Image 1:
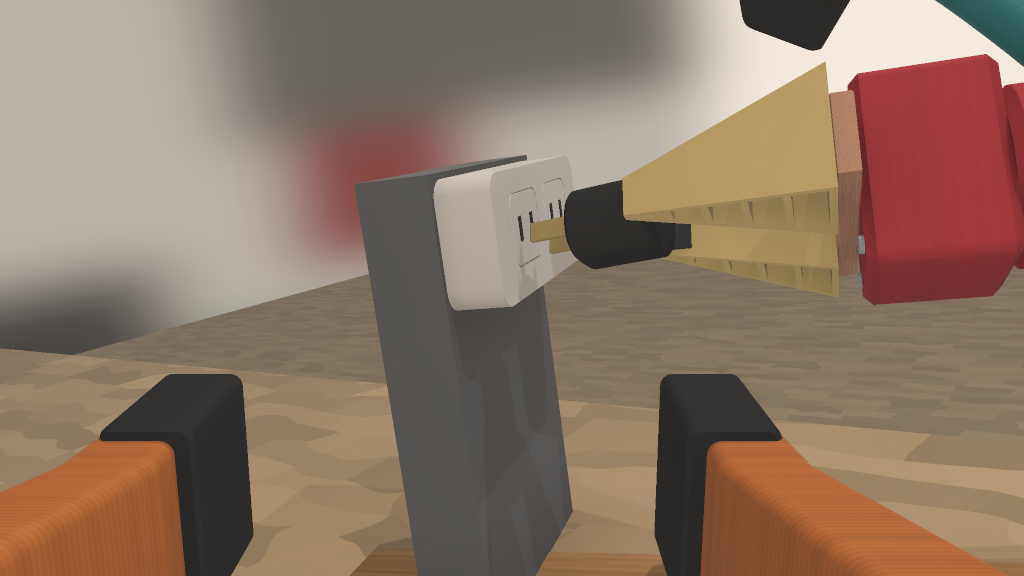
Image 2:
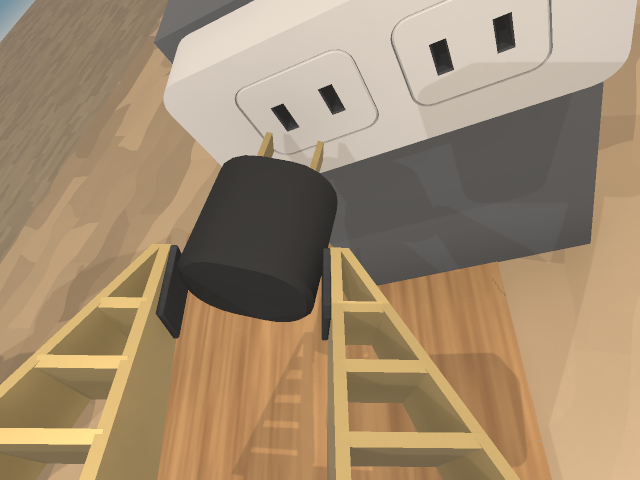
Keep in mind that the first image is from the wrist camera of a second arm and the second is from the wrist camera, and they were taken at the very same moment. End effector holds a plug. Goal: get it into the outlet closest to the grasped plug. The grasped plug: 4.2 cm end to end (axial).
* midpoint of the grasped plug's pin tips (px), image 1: (540, 239)
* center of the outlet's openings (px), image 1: (526, 226)
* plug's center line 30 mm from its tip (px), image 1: (624, 222)
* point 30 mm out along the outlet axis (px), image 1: (614, 217)
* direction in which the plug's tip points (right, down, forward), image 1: [-0.86, 0.15, 0.50]
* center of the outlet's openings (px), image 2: (308, 109)
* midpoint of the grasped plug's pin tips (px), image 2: (295, 145)
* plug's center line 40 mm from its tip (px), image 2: (247, 286)
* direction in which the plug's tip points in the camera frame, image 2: [0.21, -0.81, 0.55]
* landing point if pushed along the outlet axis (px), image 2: (296, 128)
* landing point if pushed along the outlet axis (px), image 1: (523, 240)
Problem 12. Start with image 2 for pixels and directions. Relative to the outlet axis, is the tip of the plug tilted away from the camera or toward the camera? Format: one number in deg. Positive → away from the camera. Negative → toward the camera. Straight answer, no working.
+1
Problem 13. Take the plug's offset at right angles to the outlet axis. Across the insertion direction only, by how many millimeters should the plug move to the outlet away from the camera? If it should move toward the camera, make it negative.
-6.4 mm
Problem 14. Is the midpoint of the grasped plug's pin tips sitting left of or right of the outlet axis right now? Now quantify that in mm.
left, 2.8 mm
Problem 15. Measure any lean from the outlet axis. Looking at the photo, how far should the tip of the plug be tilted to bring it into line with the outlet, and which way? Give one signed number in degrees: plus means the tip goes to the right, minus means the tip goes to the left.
-12°
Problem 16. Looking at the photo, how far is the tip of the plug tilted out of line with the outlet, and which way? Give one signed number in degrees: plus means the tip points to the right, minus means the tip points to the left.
12°
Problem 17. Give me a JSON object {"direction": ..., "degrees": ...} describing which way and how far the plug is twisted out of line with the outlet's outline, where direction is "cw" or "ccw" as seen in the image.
{"direction": "cw", "degrees": 28}
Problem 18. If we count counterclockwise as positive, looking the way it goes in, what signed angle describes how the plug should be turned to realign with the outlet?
28°
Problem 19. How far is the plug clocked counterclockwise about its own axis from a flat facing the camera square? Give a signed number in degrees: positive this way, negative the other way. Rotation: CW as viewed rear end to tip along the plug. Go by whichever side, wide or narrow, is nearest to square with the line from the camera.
+14
